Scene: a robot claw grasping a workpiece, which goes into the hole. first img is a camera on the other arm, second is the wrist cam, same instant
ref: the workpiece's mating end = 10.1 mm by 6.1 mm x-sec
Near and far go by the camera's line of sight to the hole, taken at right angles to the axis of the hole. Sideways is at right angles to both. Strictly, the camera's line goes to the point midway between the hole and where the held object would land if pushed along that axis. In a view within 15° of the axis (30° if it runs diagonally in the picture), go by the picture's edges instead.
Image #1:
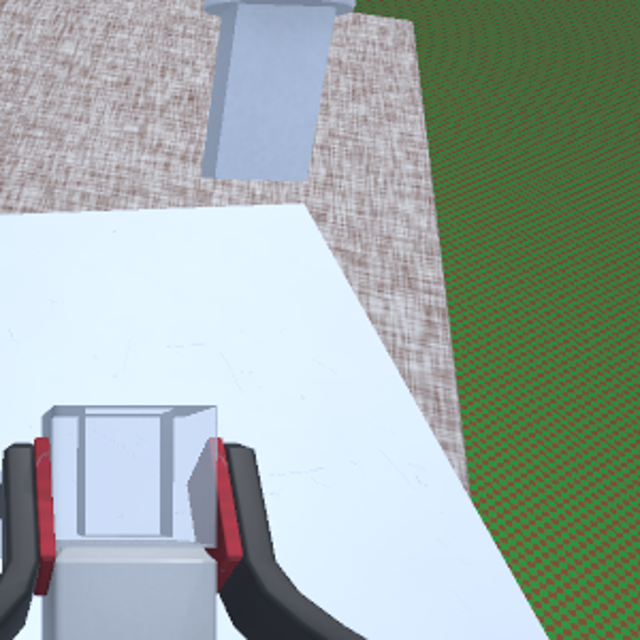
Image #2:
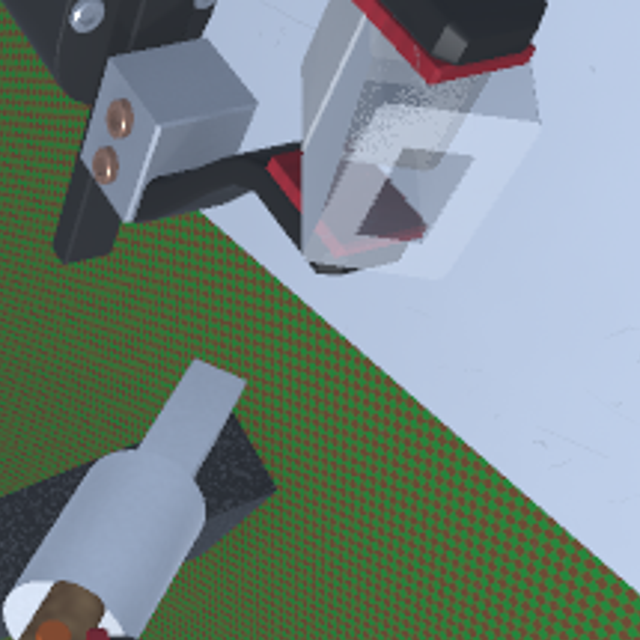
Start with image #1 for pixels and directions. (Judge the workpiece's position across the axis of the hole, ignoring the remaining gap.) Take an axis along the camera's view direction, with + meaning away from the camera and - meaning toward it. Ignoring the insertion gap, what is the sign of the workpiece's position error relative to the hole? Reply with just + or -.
-
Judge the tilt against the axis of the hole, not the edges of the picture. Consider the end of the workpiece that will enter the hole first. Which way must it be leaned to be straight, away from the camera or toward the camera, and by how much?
Toward the camera, 20°
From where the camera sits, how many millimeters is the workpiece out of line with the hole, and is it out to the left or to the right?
15.1 mm, to the right
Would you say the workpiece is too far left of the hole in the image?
No
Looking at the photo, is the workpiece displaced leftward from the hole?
No
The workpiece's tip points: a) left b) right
a
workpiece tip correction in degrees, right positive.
7
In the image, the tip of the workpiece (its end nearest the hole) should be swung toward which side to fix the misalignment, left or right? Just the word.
right
